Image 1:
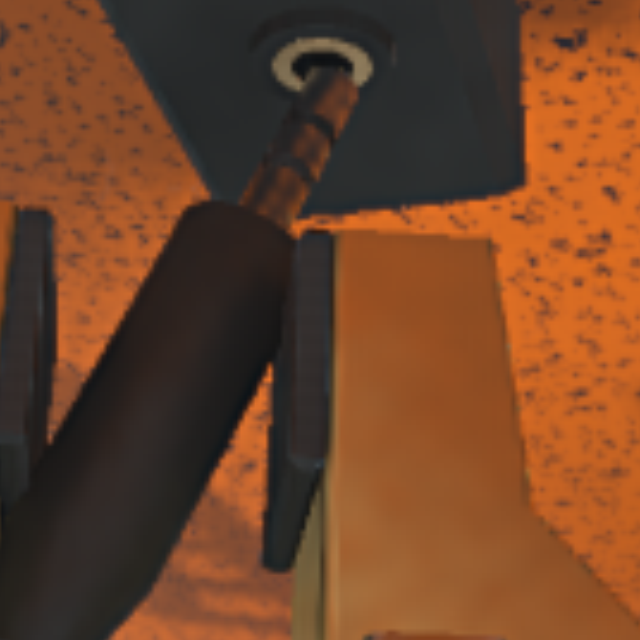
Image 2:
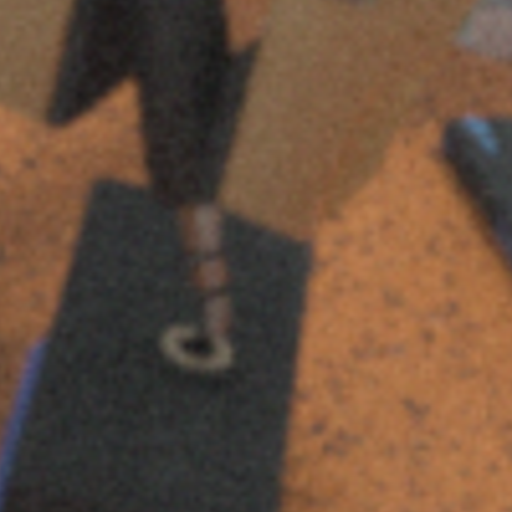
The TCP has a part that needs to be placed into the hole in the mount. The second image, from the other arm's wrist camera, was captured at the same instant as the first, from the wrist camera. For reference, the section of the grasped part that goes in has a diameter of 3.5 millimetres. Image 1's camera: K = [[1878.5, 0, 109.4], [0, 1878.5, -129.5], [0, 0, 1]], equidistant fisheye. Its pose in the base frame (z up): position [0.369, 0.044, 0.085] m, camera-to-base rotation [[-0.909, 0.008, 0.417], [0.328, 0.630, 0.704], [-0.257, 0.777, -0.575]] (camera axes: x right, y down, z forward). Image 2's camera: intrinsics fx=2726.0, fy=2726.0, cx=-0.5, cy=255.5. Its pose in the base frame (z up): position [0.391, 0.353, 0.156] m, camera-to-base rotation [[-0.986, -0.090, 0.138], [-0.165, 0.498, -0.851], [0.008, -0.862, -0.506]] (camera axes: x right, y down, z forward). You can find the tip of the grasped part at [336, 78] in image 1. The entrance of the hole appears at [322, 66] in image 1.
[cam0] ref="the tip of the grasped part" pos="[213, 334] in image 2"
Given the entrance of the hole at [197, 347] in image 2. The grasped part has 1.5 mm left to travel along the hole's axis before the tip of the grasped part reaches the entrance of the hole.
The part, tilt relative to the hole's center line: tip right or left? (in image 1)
Right

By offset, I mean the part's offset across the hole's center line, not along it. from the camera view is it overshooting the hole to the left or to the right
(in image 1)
to the right

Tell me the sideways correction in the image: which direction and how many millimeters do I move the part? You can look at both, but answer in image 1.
Left, 1.0 mm

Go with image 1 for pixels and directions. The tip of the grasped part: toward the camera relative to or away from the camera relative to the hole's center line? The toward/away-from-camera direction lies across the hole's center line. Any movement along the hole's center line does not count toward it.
Toward

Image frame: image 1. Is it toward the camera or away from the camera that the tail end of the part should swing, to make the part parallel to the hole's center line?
Away

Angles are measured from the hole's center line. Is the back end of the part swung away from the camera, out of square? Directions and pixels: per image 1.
No
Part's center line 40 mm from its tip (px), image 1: [43, 616]
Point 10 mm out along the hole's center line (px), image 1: [318, 200]
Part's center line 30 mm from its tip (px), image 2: [177, 20]
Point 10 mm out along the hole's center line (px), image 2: [221, 257]
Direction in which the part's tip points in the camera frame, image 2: [0.13, 0.93, 0.34]
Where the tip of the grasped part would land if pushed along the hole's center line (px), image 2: [209, 347]
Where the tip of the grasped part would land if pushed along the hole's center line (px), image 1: [337, 59]
